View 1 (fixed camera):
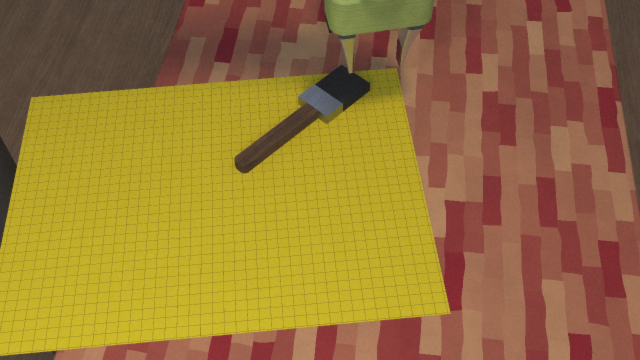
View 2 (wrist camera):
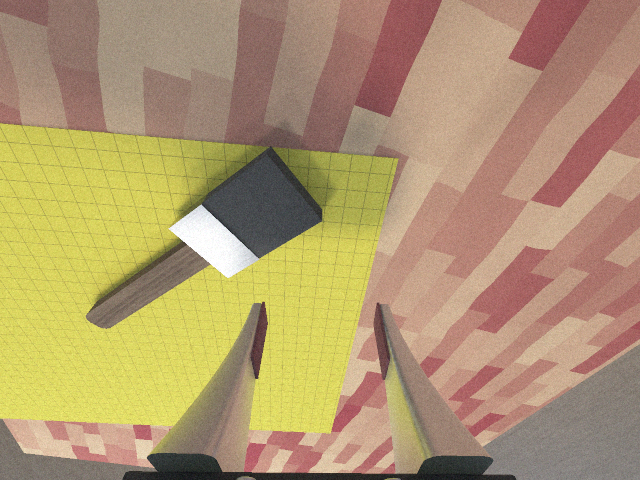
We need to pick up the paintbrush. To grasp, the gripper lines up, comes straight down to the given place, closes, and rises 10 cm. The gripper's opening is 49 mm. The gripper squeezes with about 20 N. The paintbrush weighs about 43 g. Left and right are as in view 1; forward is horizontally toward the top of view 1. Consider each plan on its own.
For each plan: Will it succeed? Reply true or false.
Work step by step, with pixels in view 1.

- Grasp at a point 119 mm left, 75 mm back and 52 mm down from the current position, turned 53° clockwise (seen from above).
Open fingertips: [248, 140] and [280, 163]
Their height above the table: 7 mm
Way in: clear.
The fingers overlap it by 5 mm from their tips.
Width at the pads: 17 mm
Once gripped, the pads press on it head-on.
Weight: about 43 g
Center of mass: [311, 111], 76 mm horizontally from the middle of where it's gripped
The pads can hold that.
Answer: true

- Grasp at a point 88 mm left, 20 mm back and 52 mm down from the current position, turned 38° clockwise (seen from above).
Open fingertips: [275, 106] and [313, 121]
Their height above the table: 7 mm
Way in: clear.
The fingers overlap it by 5 mm from their tips.
Width at the pads: 23 mm
Once gripped, the pads press on it head-on.
Weight: about 43 g
Center of mass: [311, 111], 12 mm horizontally from the middle of where it's gripped
The pads can hold that.
Answer: true

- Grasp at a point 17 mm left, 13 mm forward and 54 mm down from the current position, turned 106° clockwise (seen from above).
Open fingertips: [356, 108] and [359, 77]
Their height above the table: 4 mm
Way in: a finger hits the paintbrush at [353, 72].
Answer: false
